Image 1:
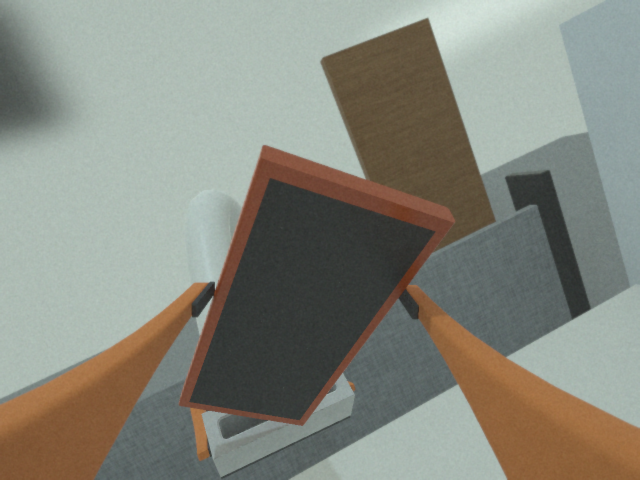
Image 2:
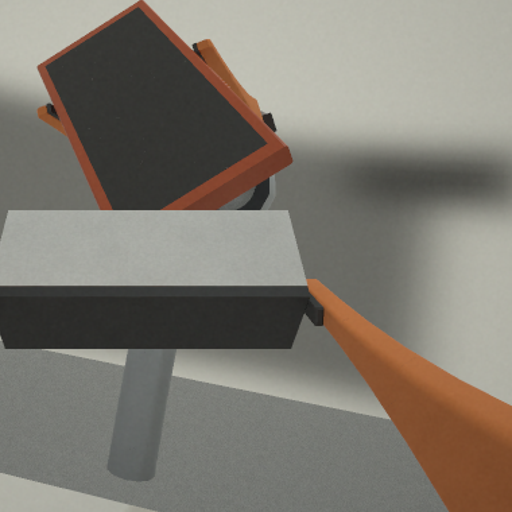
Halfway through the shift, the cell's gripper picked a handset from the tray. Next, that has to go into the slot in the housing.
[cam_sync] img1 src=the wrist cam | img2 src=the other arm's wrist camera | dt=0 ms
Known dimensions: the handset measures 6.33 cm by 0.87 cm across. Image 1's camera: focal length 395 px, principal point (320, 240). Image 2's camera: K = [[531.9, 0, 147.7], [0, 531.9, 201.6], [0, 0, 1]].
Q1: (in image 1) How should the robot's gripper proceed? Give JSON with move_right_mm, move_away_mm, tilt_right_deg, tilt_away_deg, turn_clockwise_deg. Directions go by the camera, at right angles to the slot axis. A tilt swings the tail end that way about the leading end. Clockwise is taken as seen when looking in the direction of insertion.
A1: {"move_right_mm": 18.1, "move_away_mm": 4.8, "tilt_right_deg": -20, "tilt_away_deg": 0, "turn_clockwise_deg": -25}
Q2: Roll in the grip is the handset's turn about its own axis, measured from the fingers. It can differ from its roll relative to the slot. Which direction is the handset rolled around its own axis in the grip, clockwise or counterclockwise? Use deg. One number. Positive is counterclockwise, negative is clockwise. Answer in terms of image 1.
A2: 1
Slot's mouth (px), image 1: (280, 403)
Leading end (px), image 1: (244, 407)
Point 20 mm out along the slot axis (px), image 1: (278, 386)
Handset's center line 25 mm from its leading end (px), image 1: (258, 381)
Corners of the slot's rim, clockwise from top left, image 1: (217, 420), (329, 372), (338, 388), (223, 439)
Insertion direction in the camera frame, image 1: [-0.03, 0.73, 0.68]
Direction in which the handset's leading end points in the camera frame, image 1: [-0.37, 0.73, 0.57]
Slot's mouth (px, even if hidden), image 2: (148, 237)
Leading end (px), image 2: (206, 205)
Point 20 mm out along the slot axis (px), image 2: (148, 191)
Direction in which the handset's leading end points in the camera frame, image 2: [0.34, 0.61, -0.72]
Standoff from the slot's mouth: 14.7 mm
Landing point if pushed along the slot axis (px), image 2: (209, 240)
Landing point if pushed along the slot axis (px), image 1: (247, 420)
